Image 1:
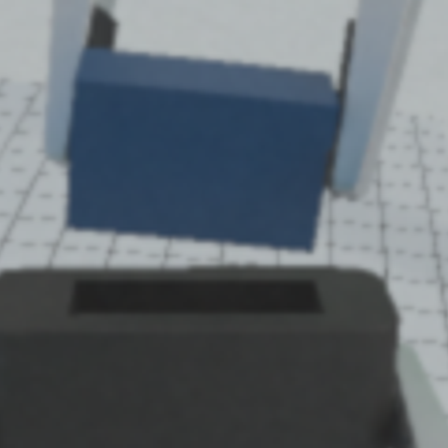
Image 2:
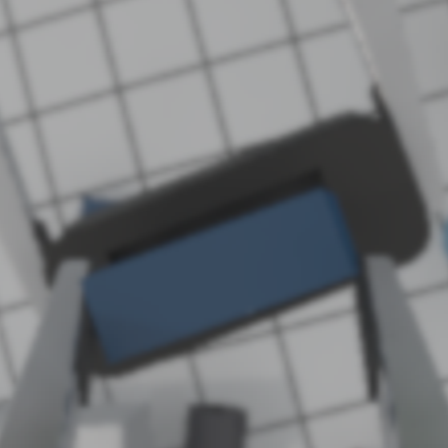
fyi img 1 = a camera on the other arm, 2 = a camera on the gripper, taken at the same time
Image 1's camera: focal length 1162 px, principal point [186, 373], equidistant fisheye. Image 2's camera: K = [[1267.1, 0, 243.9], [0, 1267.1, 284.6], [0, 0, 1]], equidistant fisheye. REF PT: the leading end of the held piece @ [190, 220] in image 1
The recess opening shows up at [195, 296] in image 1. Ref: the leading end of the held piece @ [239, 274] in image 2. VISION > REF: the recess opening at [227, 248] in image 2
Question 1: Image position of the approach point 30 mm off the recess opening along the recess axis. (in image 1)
[195, 108]
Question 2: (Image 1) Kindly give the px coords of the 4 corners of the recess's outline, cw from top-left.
[75, 280], [314, 279], [324, 313], [67, 314]
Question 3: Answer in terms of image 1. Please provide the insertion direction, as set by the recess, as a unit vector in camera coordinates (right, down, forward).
[0.00, 0.90, 0.43]
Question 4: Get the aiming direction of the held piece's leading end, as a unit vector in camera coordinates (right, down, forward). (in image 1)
[-0.10, 0.80, 0.60]
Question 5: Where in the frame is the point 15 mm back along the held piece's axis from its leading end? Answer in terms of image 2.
[224, 275]
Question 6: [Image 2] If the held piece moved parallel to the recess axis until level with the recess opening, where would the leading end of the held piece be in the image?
[238, 262]
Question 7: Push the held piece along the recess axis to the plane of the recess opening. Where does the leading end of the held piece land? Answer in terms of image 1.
[190, 289]
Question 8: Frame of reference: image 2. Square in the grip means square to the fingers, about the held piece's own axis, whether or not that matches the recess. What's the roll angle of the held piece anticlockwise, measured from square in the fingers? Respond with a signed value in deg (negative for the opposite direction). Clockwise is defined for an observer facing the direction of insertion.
19
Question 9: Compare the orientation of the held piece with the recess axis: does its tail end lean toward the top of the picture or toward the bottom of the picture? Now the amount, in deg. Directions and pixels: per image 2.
8 deg up
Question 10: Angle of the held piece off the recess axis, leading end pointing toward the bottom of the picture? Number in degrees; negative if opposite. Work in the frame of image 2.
8
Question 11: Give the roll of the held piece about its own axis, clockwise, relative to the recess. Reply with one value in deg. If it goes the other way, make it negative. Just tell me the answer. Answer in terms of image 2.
1
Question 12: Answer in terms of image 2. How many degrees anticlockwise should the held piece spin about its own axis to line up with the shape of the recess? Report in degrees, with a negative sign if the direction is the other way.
1
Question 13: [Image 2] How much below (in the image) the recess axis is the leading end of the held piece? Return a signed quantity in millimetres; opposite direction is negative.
2
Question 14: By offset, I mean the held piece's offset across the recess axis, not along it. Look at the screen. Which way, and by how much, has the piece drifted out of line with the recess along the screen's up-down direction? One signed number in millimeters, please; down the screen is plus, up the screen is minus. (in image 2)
+2 mm
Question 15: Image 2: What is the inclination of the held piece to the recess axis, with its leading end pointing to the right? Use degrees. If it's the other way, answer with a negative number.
9
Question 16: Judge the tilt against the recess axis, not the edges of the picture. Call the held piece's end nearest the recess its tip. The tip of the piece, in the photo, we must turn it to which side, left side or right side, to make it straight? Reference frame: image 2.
left
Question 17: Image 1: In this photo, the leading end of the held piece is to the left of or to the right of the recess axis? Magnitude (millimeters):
1 mm left
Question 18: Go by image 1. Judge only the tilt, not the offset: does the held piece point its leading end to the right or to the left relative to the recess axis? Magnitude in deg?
6 deg left
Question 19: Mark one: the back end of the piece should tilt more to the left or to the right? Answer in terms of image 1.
left
